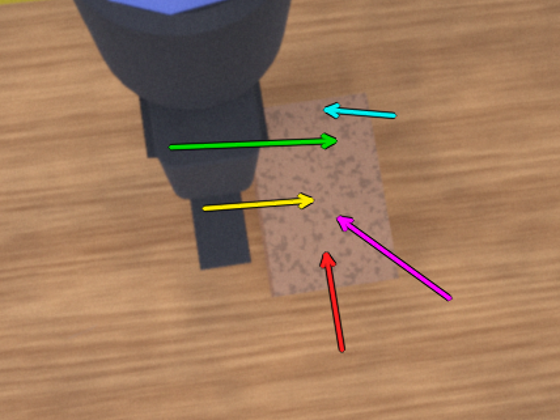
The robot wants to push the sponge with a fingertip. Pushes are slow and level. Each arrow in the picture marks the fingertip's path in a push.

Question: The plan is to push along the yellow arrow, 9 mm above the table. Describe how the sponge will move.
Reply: It slides along with almost no turn.
